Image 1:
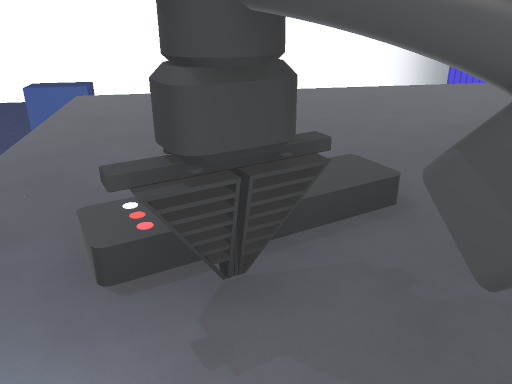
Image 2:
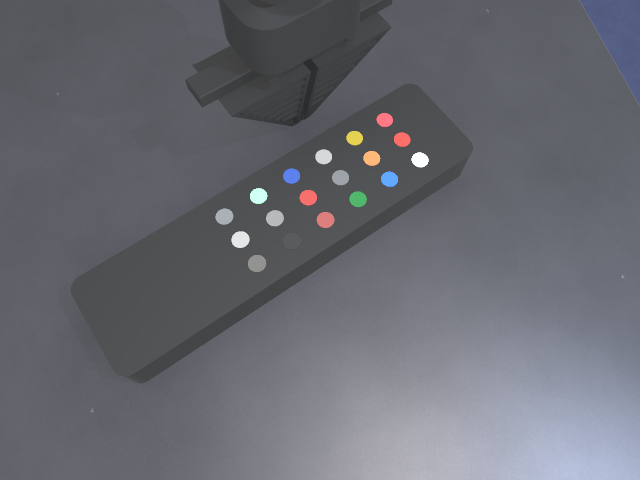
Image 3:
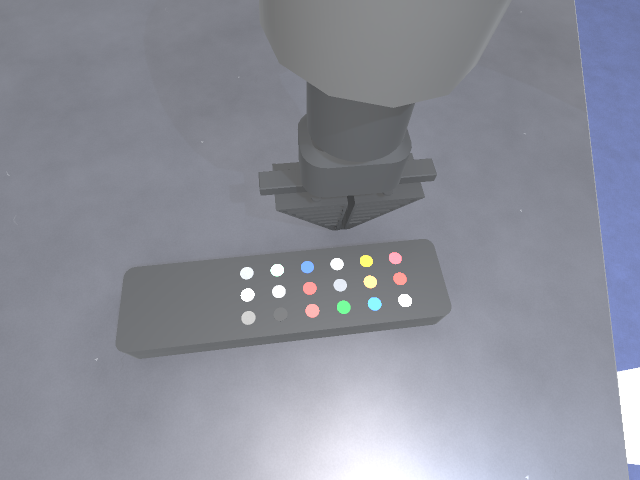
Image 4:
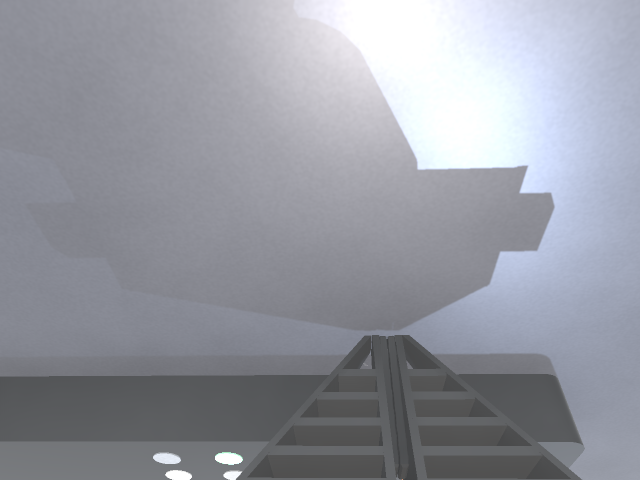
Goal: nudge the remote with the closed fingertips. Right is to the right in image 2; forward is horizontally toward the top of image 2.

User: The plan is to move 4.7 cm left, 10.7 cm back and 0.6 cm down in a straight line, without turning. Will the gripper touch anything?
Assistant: Yes.
